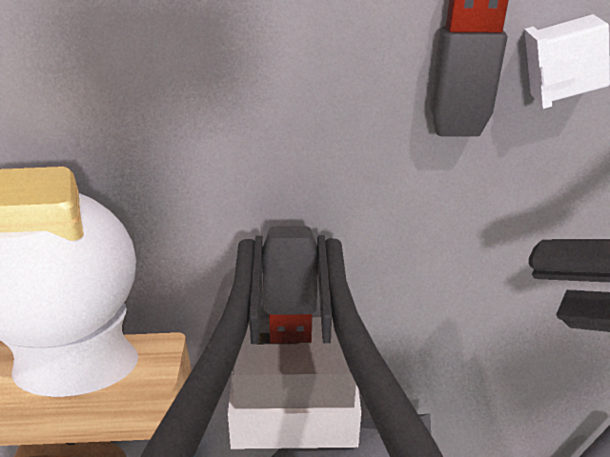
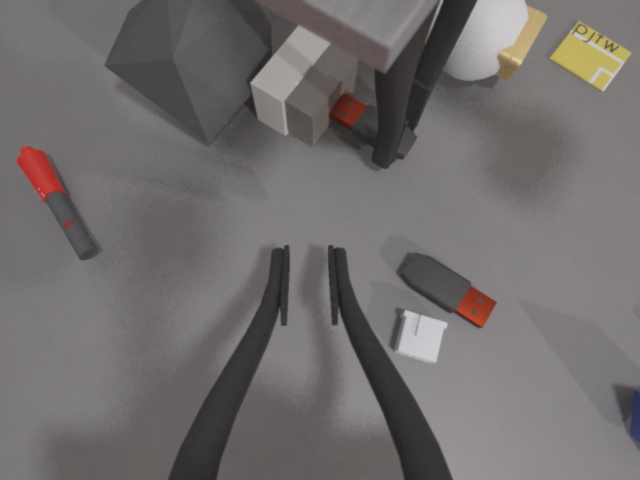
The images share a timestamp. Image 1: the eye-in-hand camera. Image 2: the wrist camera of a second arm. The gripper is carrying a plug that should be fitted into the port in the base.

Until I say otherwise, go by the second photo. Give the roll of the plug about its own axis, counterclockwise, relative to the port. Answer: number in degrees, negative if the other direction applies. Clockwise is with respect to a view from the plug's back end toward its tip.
0

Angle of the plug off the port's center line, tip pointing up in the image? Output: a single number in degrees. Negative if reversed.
0

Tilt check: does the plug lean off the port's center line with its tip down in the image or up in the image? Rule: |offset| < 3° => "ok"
ok

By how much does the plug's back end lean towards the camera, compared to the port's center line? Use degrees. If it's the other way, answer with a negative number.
0

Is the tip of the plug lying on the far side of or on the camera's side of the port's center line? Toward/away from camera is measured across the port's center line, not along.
camera's side

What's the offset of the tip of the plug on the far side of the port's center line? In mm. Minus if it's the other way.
-2.1
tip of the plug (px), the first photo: [290, 338]
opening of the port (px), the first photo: [277, 338]
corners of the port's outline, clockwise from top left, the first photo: [256, 332], [298, 332], [298, 344], [255, 344]
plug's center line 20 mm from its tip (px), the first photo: [290, 283]
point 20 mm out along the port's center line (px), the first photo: [276, 284]
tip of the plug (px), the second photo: [336, 105]
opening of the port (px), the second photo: [340, 98]
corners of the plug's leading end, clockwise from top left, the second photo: [344, 92], [343, 98], [328, 118], [328, 112]
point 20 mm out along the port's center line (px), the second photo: [380, 121]
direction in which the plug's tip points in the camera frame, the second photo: [-0.83, -0.53, 0.15]
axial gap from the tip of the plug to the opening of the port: 0.2 mm
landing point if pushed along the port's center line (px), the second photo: [336, 105]
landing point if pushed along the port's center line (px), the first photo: [290, 338]
